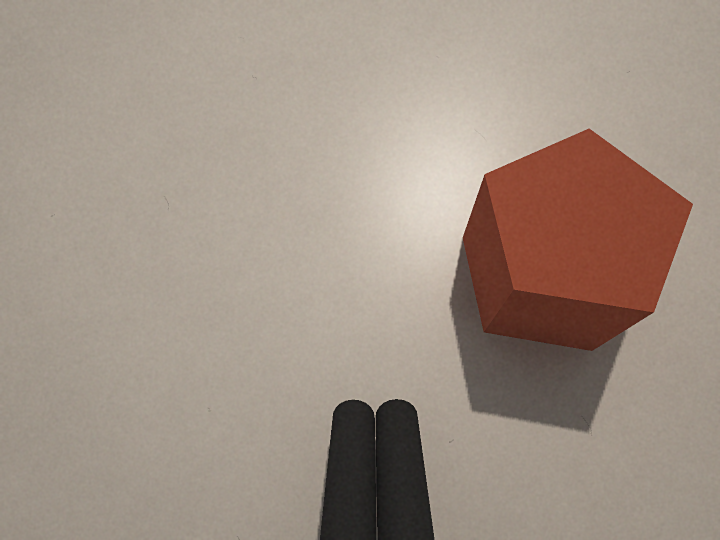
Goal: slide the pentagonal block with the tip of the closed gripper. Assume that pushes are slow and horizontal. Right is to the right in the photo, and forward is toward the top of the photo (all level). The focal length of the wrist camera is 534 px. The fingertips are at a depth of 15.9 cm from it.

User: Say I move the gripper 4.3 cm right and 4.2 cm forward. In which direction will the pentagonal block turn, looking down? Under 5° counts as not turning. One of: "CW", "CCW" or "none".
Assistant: none

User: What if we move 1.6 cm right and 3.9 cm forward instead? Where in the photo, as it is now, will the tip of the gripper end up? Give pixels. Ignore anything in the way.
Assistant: (422, 295)

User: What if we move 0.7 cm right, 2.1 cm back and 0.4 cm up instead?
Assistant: (402, 498)

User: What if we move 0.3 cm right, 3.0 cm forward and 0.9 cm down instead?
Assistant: (383, 331)

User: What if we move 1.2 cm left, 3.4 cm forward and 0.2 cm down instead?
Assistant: (337, 313)

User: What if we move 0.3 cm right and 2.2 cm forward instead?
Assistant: (384, 348)
